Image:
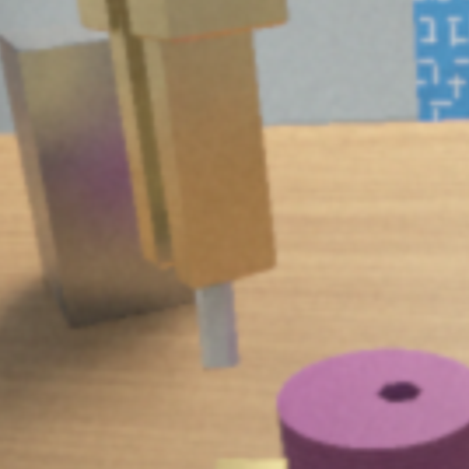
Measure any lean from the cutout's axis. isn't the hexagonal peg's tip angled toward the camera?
yes
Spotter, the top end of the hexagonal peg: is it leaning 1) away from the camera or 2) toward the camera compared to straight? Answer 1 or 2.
1
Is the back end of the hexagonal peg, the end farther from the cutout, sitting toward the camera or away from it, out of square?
Away from it
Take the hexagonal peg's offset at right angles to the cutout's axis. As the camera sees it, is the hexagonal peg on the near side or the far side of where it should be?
the far side
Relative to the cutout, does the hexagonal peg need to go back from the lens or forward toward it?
Forward toward the lens, 15.3 mm.
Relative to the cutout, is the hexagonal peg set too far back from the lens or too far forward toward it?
Too far back from the lens, 15.3 mm.
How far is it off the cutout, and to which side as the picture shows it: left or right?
38.2 mm to the left
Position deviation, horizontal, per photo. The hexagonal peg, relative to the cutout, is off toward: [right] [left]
Left
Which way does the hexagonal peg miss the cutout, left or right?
left
